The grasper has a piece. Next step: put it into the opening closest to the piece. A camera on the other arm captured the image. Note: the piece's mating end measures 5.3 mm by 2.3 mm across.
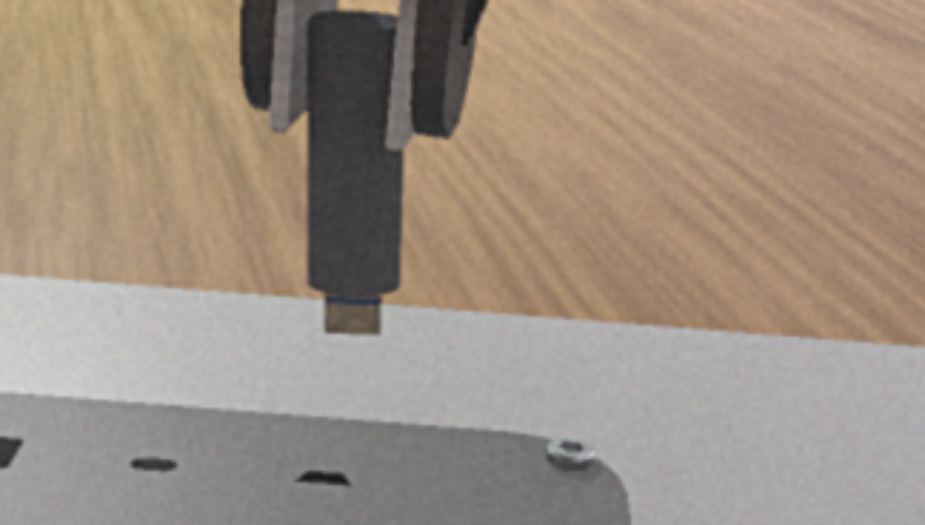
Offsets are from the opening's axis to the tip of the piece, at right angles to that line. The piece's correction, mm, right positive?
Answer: -2.1 mm

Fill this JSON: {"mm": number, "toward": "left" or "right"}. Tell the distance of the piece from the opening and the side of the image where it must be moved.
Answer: {"mm": 2.1, "toward": "left"}

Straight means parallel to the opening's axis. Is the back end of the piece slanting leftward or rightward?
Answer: It slants leftward.

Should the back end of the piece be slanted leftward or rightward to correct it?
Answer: It should be slanted rightward.

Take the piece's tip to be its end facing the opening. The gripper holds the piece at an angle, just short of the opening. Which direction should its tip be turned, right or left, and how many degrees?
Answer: Left, 2 degrees

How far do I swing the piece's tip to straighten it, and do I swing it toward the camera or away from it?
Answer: 2°, toward the camera
